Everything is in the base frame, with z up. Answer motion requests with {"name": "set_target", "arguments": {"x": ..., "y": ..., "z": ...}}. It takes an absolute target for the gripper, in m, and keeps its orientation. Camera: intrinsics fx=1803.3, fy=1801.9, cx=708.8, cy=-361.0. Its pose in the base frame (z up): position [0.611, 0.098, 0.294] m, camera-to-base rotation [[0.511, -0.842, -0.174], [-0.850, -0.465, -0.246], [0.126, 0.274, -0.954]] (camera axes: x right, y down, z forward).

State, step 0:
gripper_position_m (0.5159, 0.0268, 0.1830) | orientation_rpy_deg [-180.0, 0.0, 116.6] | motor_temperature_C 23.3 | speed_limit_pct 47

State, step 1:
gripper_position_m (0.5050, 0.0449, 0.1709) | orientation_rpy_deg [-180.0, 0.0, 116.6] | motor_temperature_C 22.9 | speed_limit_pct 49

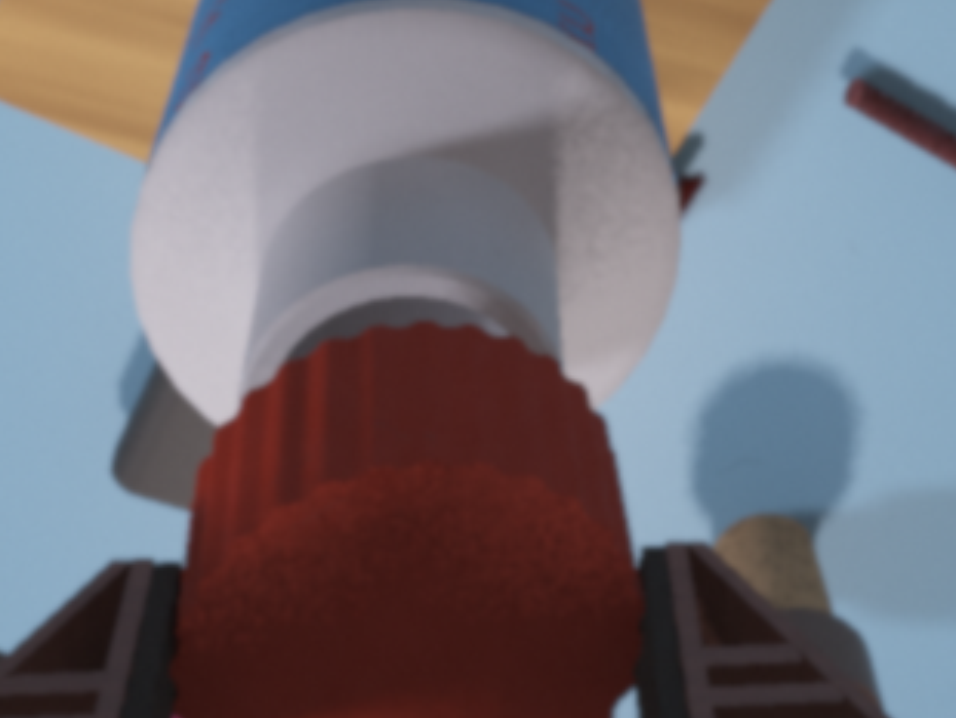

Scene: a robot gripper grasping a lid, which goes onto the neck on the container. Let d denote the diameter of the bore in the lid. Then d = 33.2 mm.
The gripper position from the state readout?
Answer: (0.5050, 0.0449, 0.1709)
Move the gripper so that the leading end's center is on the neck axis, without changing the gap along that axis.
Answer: {"name": "set_target", "arguments": {"x": 0.4993, "y": 0.0432, "z": 0.1709}}
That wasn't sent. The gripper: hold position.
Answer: {"name": "set_target", "arguments": {"x": 0.5050, "y": 0.0449, "z": 0.1709}}
